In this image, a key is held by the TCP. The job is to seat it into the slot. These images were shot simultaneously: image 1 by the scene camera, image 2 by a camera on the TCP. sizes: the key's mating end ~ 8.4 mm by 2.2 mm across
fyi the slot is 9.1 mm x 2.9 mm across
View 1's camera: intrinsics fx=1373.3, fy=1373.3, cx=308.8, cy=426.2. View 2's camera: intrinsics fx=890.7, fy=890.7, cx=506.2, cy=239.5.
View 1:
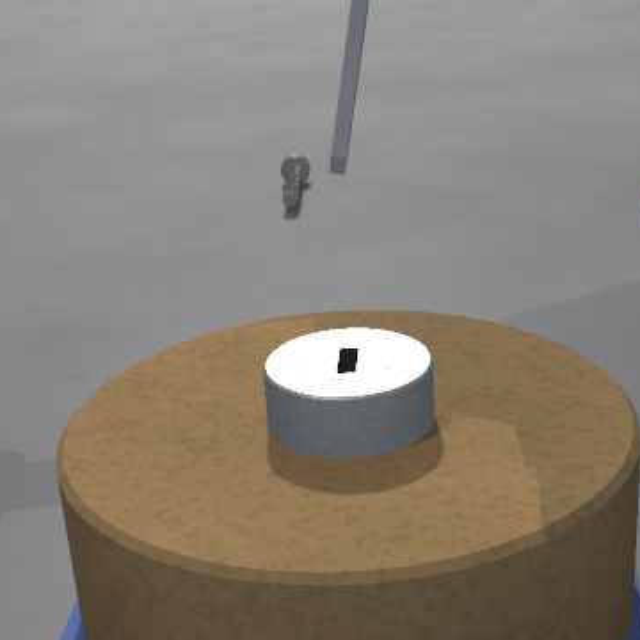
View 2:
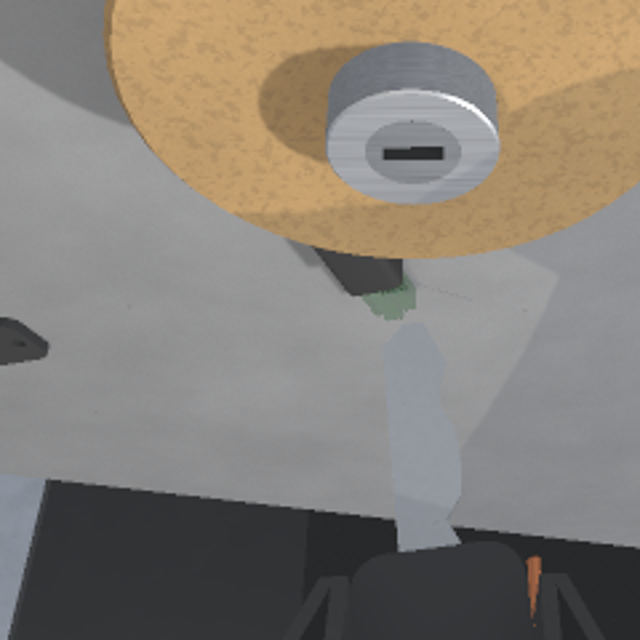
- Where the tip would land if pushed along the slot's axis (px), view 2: (413, 153)
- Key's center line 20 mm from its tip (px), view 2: (428, 481)
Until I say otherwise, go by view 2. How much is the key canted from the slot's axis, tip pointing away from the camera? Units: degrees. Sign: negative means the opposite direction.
-10
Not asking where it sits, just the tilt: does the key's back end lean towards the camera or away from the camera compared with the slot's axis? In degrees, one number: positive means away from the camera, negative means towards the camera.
+10
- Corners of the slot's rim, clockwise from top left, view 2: (382, 147), (443, 146), (443, 159), (383, 159)
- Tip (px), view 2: (413, 325)
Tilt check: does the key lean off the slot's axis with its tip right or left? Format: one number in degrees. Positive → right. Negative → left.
-5
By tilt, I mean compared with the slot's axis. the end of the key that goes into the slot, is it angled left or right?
left
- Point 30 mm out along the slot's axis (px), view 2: (413, 328)
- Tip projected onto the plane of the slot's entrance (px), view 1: (347, 360)
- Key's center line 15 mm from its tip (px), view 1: (351, 65)
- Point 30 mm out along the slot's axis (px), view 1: (337, 169)
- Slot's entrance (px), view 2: (413, 153)
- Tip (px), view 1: (337, 172)
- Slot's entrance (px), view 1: (347, 360)
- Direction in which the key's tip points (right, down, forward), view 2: [-0.13, -0.90, 0.41]
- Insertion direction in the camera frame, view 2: [-0.06, -0.82, 0.57]
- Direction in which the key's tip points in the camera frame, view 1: [-0.13, 0.91, 0.39]
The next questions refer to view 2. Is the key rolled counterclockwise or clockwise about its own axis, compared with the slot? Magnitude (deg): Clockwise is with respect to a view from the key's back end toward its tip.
0°
